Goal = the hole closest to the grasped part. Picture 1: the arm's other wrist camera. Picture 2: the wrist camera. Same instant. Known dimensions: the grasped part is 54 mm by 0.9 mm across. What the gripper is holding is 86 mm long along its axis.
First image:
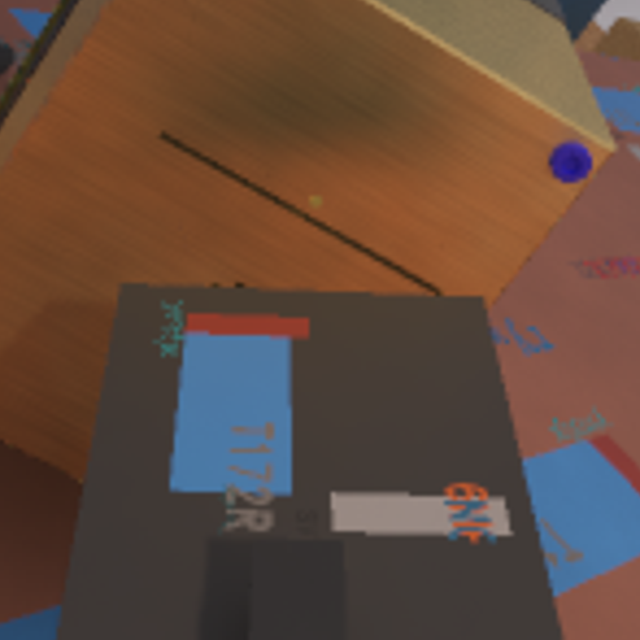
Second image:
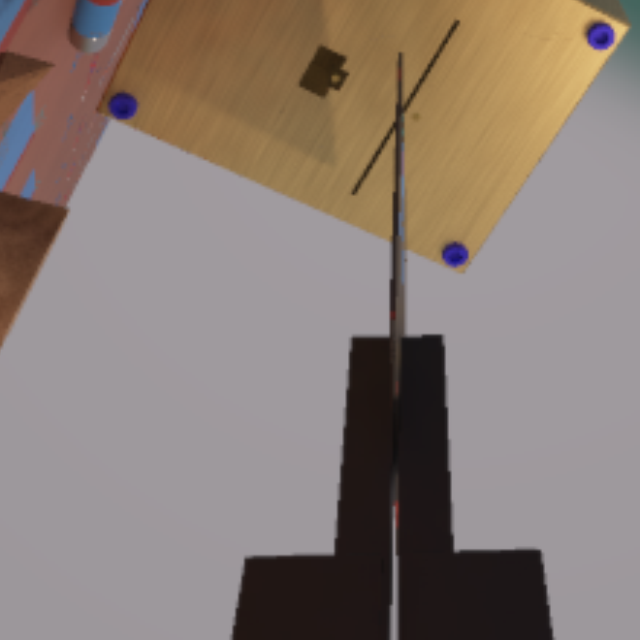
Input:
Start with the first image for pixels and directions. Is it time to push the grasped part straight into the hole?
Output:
No. Roll the grasped part 29° clockwise, as seen from its back end. Then slide it straight in.
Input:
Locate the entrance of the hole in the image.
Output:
(304, 216)
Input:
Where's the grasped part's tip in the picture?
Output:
(303, 292)
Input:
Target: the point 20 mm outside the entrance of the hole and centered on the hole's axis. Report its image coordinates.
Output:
(304, 277)
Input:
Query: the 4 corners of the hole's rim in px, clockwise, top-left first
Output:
(168, 134), (438, 288), (434, 294), (164, 140)
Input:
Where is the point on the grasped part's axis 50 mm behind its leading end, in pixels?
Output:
(309, 504)
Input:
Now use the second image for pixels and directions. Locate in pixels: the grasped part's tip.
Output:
(402, 160)
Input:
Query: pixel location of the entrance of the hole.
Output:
(403, 110)
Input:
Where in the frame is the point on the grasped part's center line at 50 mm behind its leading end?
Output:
(399, 306)
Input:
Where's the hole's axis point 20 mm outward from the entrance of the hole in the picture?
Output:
(403, 151)
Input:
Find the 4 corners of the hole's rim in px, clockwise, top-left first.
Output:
(453, 22), (458, 24), (356, 192), (352, 190)
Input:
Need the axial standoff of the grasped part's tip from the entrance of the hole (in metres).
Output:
0.0243 m
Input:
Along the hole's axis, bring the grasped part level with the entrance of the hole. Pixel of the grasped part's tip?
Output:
(403, 110)
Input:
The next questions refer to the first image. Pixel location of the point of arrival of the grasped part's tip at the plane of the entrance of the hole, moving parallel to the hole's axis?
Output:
(304, 217)
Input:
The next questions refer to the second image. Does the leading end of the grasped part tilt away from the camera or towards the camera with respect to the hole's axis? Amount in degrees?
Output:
Towards, 1°
